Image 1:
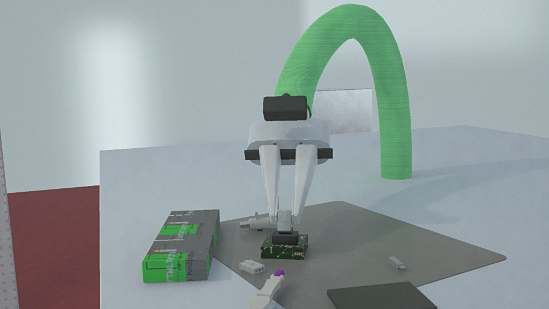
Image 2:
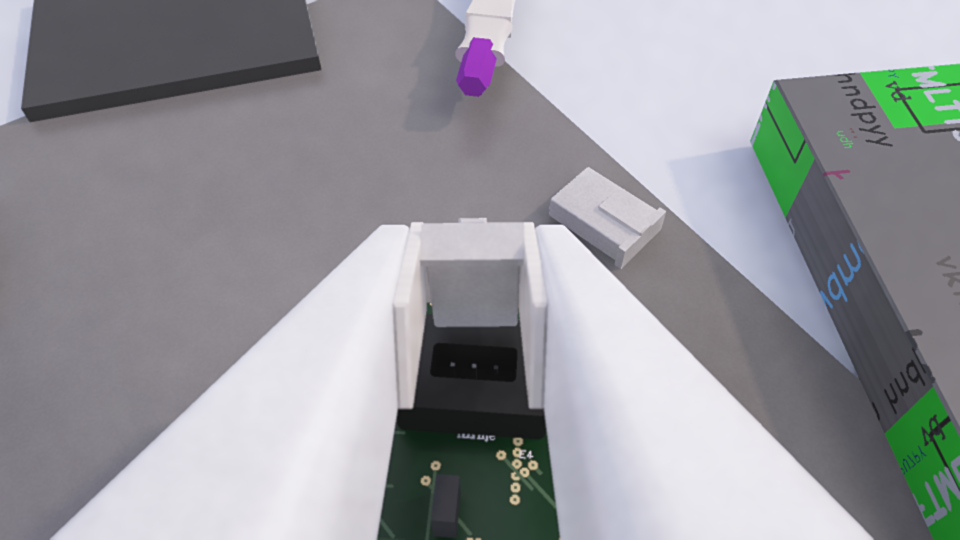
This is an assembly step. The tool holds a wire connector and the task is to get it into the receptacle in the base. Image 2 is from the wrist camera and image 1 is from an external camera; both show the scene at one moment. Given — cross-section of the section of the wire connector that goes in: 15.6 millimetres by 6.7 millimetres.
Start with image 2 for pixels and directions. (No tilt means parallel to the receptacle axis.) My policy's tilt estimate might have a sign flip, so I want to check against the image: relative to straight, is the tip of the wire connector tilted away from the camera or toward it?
The tip is tilted away from the camera.
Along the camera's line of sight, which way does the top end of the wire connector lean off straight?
Toward the camera
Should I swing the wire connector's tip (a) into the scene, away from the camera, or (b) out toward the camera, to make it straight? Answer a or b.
b
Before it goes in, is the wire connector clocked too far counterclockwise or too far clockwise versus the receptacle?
counterclockwise
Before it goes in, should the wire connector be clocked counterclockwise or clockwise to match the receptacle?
clockwise
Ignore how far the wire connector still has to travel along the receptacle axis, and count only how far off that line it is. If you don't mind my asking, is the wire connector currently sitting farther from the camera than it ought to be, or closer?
farther
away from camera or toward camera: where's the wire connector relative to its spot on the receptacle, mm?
away from camera, 7.5 mm
